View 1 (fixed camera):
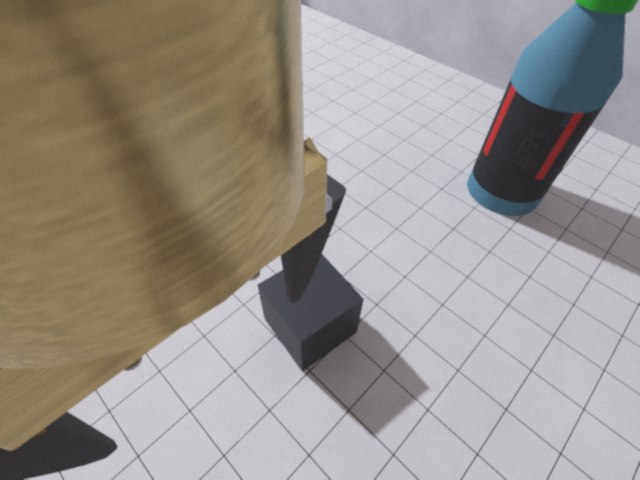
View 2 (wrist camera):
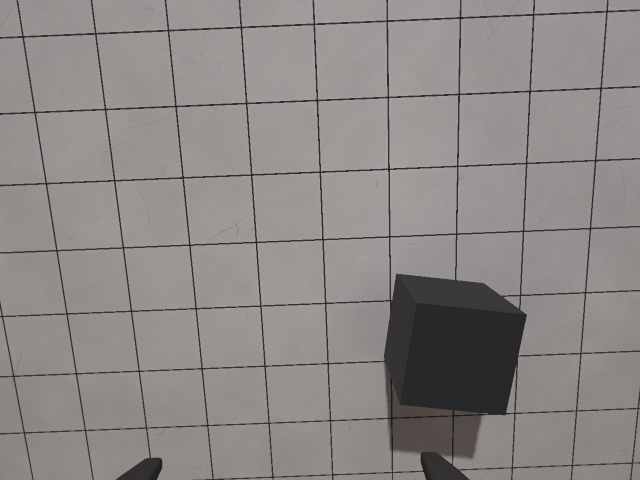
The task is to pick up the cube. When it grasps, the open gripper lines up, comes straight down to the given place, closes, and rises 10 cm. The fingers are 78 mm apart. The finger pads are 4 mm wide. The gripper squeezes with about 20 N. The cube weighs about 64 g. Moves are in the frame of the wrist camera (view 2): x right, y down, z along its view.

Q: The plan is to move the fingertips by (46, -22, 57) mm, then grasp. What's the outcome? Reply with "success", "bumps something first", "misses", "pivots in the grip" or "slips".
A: success
